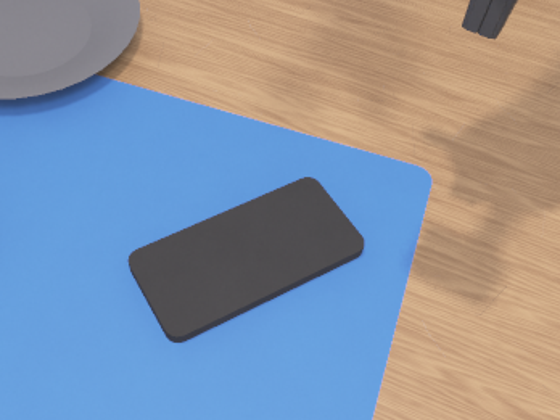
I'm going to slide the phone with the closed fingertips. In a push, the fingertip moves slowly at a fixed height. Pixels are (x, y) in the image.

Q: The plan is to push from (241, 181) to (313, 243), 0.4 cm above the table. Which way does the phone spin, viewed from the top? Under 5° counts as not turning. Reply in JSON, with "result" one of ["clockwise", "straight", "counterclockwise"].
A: {"result": "clockwise"}
